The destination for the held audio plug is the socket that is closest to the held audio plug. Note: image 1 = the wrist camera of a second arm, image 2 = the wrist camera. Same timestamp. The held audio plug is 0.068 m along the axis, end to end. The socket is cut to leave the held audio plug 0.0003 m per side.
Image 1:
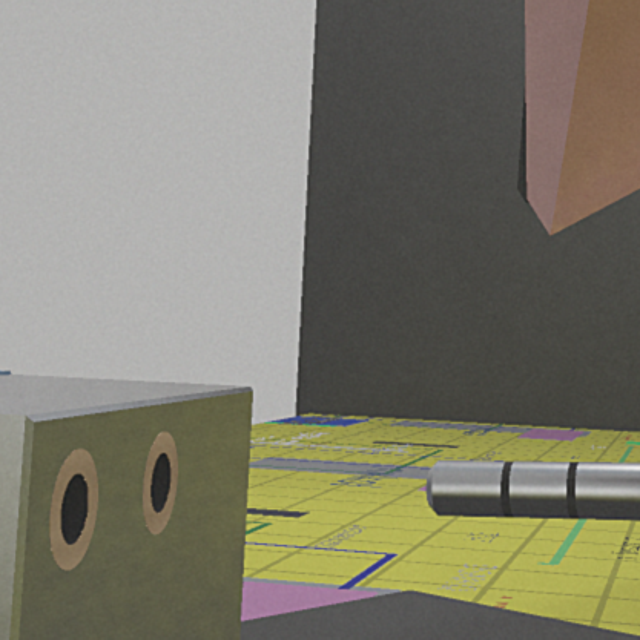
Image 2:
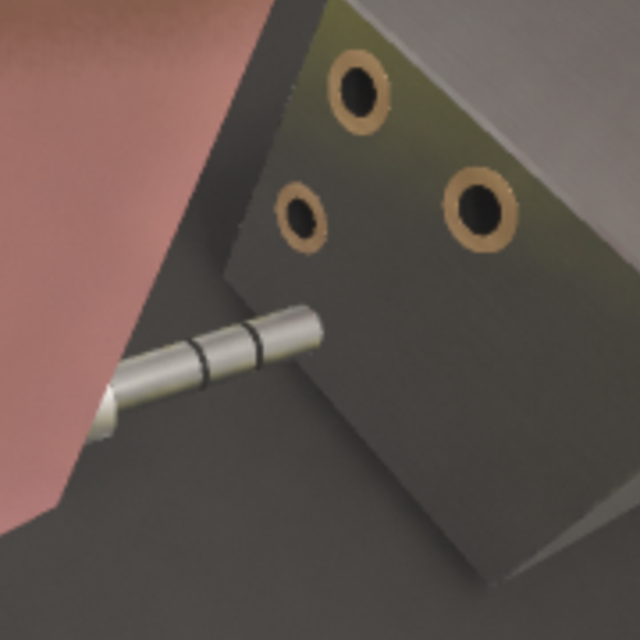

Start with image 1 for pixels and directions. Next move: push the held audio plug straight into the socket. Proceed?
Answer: Not yet. Tilt the held audio plug's back end 2° down in the image and 8° farther from the camera, pivoting on its tip. Shift the held audio plug 1.3 mm down in the image and 4.4 mm closer to the camera. Then guide it straight in.
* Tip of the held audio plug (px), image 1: (431, 488)
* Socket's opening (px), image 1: (160, 482)
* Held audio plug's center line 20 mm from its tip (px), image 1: (602, 490)
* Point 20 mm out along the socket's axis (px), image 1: (327, 493)
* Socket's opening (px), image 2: (479, 210)
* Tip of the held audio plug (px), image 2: (311, 327)
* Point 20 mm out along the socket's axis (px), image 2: (358, 270)
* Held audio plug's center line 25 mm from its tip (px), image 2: (132, 384)
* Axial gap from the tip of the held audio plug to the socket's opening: 31.3 mm
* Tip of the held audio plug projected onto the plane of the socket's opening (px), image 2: (506, 229)
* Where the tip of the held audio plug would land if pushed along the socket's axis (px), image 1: (173, 472)

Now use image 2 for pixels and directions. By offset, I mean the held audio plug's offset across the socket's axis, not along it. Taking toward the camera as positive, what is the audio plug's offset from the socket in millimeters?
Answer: 2.6 mm
